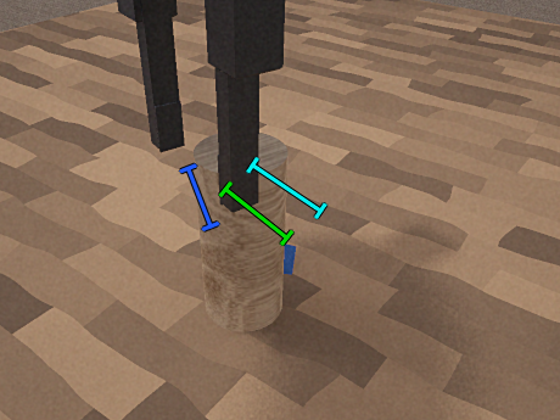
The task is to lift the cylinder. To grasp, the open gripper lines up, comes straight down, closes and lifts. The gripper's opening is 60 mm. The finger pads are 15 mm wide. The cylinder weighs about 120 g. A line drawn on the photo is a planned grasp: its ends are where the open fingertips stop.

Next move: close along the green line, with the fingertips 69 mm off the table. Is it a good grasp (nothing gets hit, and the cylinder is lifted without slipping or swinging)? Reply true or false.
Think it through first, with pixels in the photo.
Open fingertips: (225, 189) and (286, 237)
Way in: clear.
The fingers overlap it by 40 mm from their tips.
Width at the pads: 48 mm
Once gripped, the pads press on it head-on.
Weight: about 120 g
Center of mass: (242, 235), 7 mm horizontally from the middle of where it's gripped
The pads can hold that.
Answer: true
